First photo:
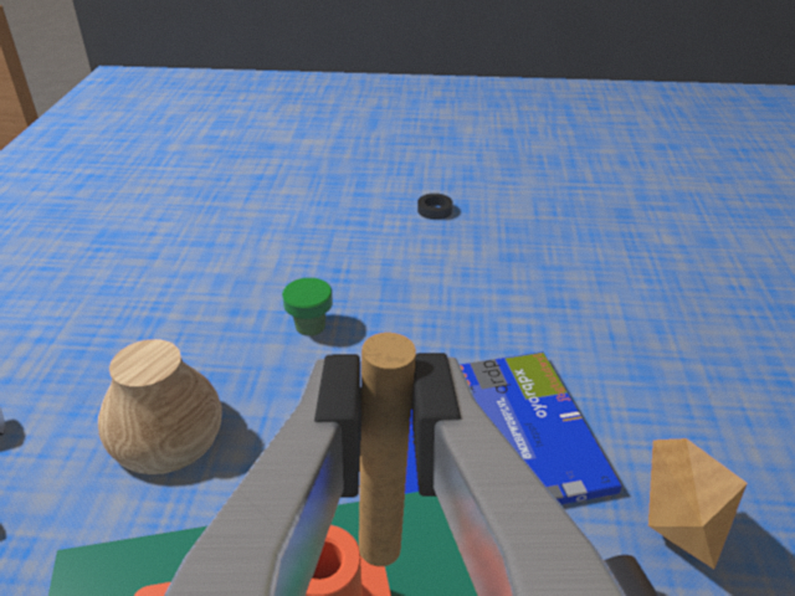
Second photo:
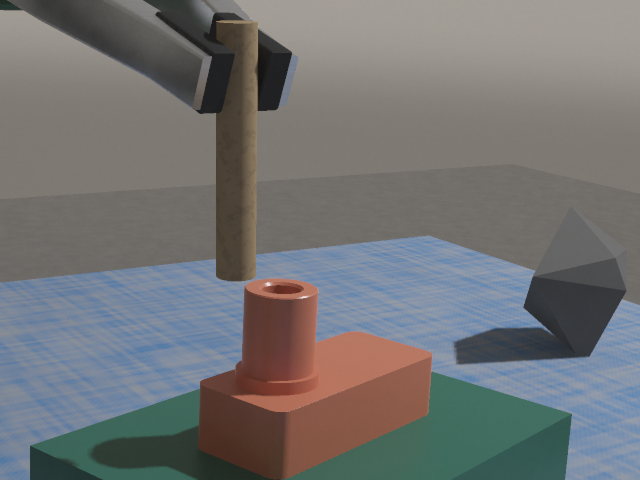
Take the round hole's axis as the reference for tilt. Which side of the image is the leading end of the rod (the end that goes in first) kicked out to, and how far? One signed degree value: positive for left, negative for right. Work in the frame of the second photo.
-2°
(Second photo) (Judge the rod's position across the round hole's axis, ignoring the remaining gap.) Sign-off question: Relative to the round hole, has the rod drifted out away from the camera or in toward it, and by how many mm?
In toward the camera, 11 mm
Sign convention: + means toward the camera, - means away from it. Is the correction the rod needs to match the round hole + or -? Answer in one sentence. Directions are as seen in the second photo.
The correction is -.
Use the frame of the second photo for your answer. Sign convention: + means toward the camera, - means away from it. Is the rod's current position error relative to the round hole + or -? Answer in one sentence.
The error is +.
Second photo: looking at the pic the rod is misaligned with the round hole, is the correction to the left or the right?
to the right
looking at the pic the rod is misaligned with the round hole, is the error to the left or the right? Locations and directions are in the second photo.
to the left
